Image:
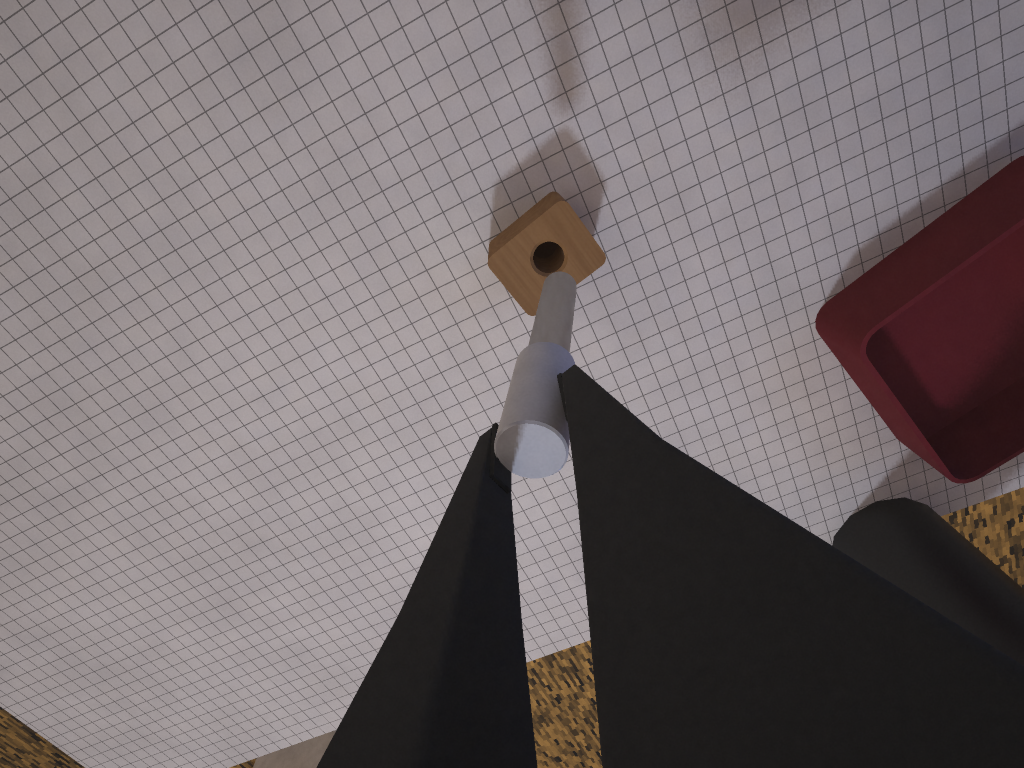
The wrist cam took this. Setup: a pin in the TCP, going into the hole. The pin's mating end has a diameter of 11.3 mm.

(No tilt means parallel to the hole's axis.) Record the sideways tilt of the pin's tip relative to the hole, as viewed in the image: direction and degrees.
Right, 10°

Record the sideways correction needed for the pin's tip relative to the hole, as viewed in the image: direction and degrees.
Left, 10°

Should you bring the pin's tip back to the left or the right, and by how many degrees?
The left, 10°

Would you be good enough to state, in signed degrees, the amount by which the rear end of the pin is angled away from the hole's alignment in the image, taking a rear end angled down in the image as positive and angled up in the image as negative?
+8°
